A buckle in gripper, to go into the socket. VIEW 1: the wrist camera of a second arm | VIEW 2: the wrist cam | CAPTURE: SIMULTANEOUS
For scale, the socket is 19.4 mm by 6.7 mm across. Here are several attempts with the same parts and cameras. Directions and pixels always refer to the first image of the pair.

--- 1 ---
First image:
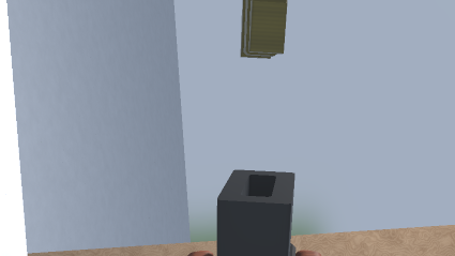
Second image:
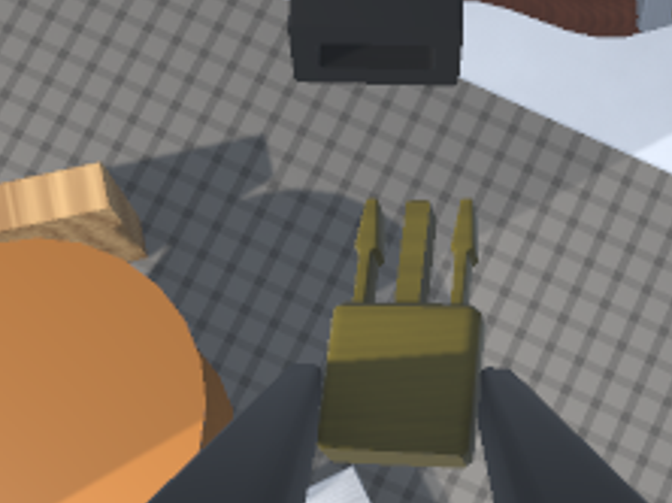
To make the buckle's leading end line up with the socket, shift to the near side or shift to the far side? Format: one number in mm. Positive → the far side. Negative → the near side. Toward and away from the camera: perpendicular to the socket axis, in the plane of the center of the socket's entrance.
8
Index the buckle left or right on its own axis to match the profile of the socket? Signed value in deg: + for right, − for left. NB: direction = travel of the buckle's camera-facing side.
-12.5
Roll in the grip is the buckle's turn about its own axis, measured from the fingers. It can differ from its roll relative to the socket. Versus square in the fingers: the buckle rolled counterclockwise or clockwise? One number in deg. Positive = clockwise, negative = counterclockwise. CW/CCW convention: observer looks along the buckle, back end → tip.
-12.5
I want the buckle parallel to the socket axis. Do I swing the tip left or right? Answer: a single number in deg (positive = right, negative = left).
0.9
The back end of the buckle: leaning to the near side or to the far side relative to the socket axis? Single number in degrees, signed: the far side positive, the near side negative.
5.4
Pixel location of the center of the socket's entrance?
[259, 184]
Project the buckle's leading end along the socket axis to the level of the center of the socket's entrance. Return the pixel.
[255, 193]

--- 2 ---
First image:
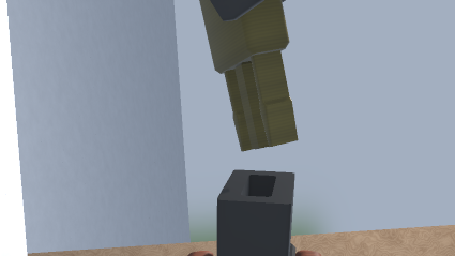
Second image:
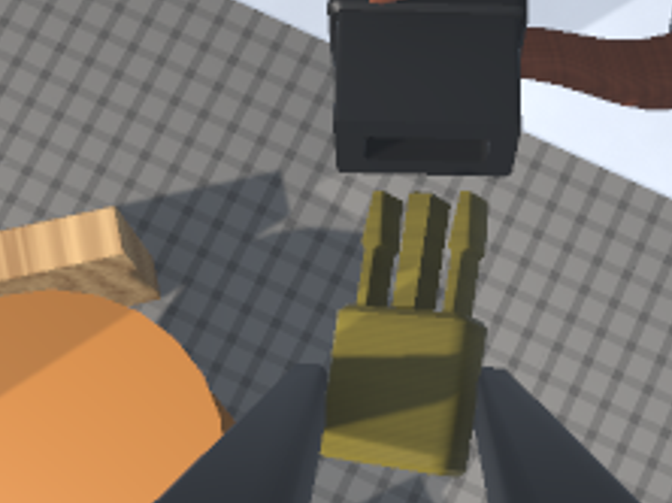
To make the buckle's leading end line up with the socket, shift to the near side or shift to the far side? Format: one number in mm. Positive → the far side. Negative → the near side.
1
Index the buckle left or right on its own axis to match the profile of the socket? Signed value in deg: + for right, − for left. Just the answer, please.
-30.4
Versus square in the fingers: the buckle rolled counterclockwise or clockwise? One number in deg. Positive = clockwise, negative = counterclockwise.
-31.4
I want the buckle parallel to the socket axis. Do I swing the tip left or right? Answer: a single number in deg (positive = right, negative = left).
-14.5
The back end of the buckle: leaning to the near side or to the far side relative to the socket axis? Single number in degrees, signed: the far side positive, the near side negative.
9.0
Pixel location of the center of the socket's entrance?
[259, 184]
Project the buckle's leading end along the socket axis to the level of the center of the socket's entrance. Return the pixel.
[266, 186]
